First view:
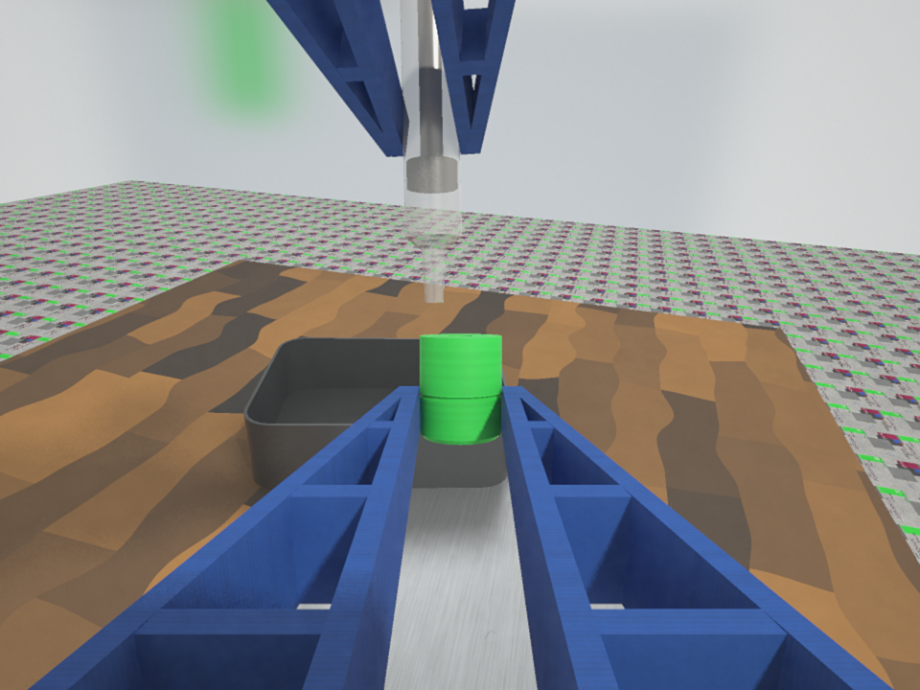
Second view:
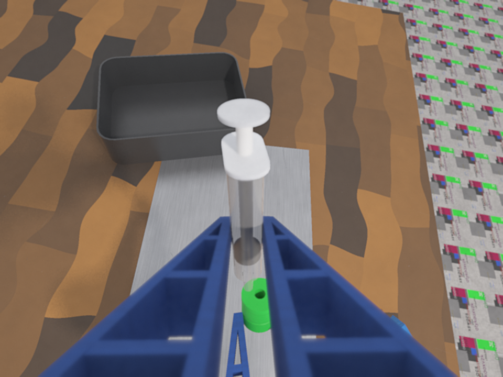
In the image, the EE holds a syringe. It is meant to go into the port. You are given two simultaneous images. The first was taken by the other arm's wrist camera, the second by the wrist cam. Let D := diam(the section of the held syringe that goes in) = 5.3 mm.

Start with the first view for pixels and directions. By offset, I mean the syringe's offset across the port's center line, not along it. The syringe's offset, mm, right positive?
-6.1 mm
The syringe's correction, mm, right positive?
6.1 mm
